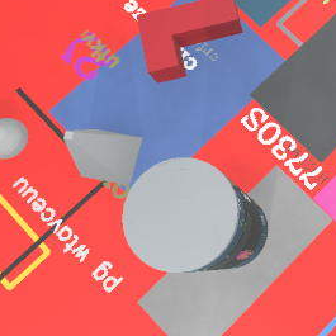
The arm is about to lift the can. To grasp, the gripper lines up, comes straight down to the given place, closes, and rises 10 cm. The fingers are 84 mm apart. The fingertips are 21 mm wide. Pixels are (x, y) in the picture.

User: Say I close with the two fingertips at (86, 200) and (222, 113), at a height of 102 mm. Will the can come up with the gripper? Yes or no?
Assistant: No
